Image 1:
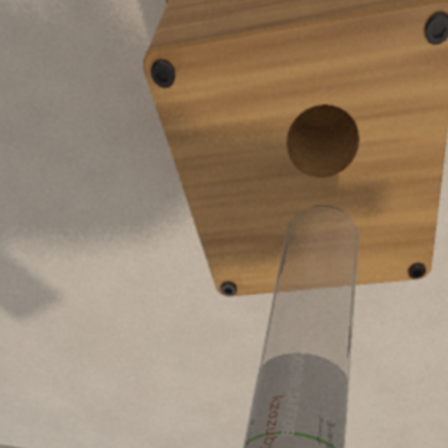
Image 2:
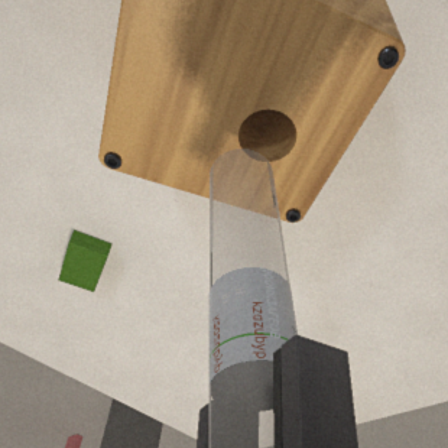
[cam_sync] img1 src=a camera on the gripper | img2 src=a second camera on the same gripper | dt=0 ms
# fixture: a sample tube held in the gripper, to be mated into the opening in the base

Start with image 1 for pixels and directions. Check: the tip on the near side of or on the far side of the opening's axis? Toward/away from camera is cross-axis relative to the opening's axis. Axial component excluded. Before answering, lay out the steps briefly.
Image 1: tip at (322, 236), opening at (322, 143)
Image 2: tip at (241, 176), opening at (267, 137)
Let g be the gap along the axis, d the offset away from image 1's camera, and s the offset to the right in image 1
s ≈ -0.5 mm
In image 1 it looks 23.0 mm out along the axis: 0.47 g + 0.88 d = 23.0
In image 2 it looks 11.4 mm out along the axis: 0.55 g - 0.41 d + 0.73 s = 11.4
Solving: g = 29.2 mm, d = 10.5 mm
Answer: far side
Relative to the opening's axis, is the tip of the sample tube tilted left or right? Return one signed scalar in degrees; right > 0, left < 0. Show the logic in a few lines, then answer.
Tip at (322, 236)
50 mm back along its center line: (304, 373)
If it were straight, that would be at (324, 375)
The difference has a component of 20.0 px left
At about 4.42 px/mm, that's 20.0 / 4.42 = 4.5 mm
Its tail end leans asin(4.5 / 50) = 5° that way, so its tip points right
Answer: 5
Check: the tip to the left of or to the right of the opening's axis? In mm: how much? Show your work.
Tip at (322, 236), opening at (322, 143)
Gap along the axis ≈ 29.1 mm
Pushed straight in, it lands at (321, 177)
Its miss has a component of 1.6 px left
Scale that way ≈ 3.31 px/mm
Offset = 1.6 / 3.31 = 0.5 mm
Answer: 0.5 mm left
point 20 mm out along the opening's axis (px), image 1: (323, 182)
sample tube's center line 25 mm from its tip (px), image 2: (245, 225)
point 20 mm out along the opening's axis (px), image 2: (269, 171)
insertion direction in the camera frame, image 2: [-0.02, -0.81, 0.58]
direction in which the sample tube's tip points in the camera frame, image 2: [-0.07, -0.76, 0.64]
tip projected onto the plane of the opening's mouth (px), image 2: (241, 124)
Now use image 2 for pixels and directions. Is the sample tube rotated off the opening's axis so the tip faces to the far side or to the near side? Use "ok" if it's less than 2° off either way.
far side
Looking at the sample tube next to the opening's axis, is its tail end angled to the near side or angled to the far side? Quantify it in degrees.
4° to the near side
